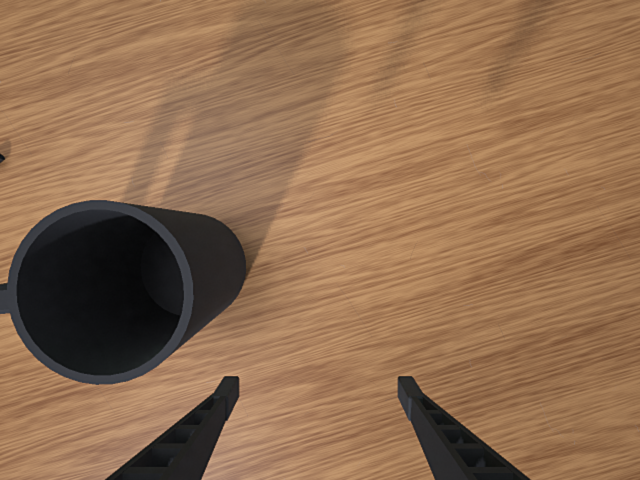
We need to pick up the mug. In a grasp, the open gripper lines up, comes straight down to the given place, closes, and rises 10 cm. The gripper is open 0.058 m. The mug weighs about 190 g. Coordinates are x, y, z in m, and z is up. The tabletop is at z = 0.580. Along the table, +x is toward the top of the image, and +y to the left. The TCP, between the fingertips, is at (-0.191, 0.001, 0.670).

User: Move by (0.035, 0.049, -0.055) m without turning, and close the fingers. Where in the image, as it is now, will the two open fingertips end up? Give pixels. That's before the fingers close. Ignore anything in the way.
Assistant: (172, 272) and (281, 272)

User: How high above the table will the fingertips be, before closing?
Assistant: 0.036 m

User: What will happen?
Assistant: It's held firmly, and lifts cleanly.

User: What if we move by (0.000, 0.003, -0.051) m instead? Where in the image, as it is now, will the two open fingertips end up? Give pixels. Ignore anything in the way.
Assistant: (257, 339) and (367, 339)

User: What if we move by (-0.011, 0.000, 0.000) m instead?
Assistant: (239, 415) and (396, 415)
